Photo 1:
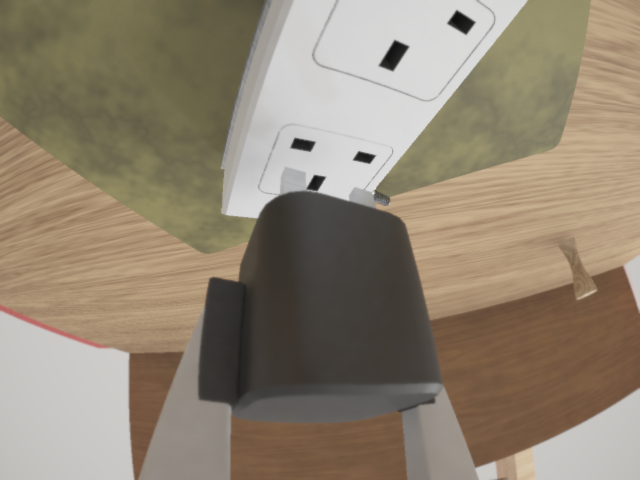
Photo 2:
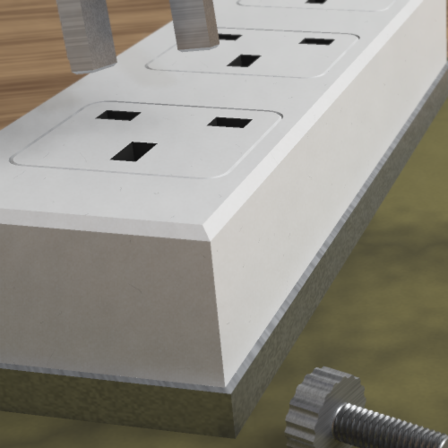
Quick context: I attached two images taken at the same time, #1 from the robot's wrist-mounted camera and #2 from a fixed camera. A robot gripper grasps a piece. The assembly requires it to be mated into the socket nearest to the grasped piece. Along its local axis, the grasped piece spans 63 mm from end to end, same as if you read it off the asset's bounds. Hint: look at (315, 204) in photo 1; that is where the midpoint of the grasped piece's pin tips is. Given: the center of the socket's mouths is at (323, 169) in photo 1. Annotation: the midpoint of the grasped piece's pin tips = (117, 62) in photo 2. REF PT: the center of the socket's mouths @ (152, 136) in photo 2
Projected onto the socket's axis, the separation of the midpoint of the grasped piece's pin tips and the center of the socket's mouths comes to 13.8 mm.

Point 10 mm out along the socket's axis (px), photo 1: (327, 192)
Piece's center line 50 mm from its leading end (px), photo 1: (324, 360)
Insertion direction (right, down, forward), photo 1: [-0.12, -0.87, 0.47]
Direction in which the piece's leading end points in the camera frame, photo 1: [-0.05, -0.78, 0.62]
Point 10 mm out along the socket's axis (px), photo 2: (145, 82)
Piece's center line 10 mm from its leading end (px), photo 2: (106, 4)
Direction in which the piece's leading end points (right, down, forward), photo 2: [0.11, 0.95, 0.28]
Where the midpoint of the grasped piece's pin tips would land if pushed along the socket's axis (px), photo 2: (127, 138)
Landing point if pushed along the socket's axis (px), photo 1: (311, 171)

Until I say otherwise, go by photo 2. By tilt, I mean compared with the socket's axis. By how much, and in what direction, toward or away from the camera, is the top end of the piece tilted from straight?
10.3° away from the camera

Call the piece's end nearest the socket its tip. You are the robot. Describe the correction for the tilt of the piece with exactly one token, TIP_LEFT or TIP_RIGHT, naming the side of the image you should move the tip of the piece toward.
TIP_LEFT

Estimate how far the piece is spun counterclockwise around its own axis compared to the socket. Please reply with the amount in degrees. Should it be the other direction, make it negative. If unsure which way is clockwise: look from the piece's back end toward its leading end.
-1.7
